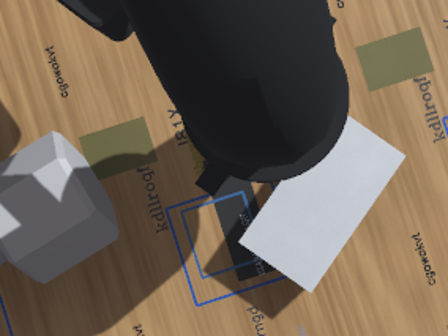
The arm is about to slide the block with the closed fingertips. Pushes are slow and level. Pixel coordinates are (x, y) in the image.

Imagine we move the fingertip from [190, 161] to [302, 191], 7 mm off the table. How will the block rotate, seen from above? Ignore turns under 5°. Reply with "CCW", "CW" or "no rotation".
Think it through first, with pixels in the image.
In the image, it goes mostly right.
The center of mass is at [321, 197].
The push's line passes through the center of mass.
Pushing right, through the center of mass, slides it with almost no turn.
Answer: no rotation
